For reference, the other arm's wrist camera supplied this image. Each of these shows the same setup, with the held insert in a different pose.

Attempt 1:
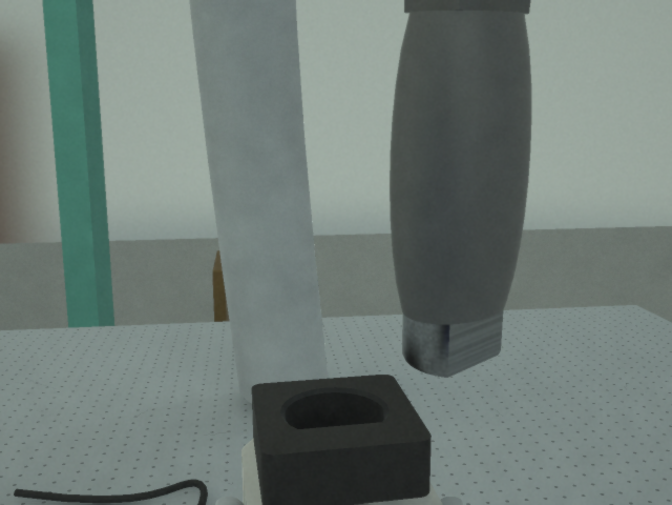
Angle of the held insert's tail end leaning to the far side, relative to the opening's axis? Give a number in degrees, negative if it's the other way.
-3

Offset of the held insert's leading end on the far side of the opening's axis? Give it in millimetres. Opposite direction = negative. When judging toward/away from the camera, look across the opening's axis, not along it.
-7.2

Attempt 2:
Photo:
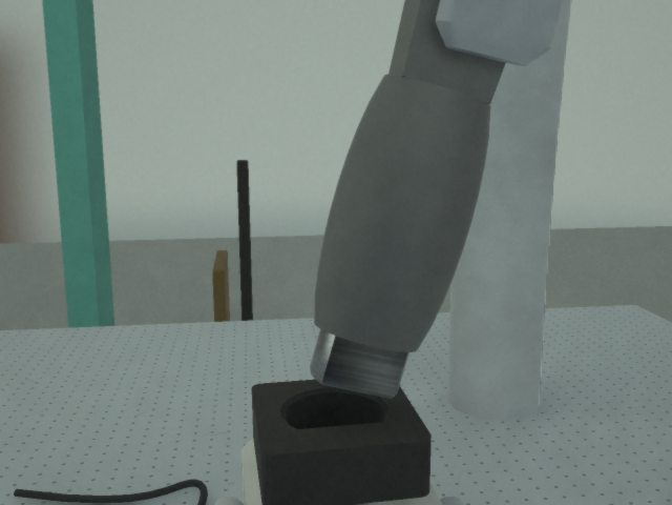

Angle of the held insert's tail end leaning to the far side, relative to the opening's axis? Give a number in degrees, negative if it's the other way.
6

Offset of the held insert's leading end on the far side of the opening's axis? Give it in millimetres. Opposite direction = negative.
-2.0

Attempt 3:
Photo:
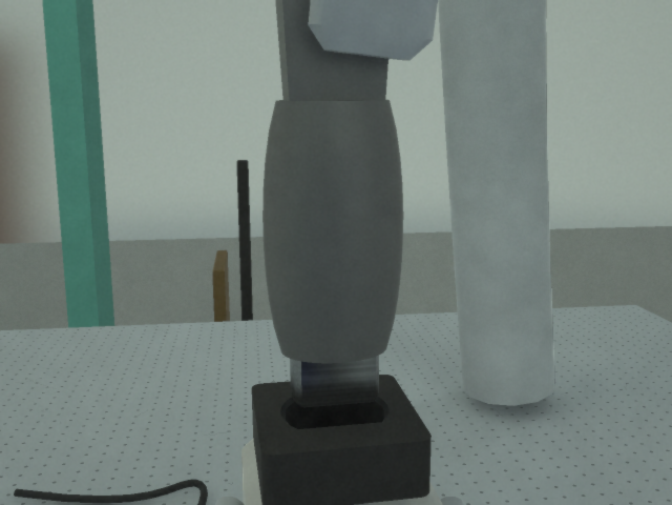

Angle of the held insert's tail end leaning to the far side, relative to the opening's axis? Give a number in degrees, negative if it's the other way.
0

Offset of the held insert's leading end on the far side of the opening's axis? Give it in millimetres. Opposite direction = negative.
0.0
